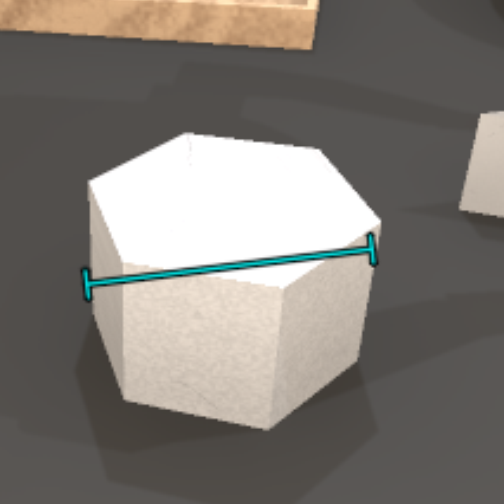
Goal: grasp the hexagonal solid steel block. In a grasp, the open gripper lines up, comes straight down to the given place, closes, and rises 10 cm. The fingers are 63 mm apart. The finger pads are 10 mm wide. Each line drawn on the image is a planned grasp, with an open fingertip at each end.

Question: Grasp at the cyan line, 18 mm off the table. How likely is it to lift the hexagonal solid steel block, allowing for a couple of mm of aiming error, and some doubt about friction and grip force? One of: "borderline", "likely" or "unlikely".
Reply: likely
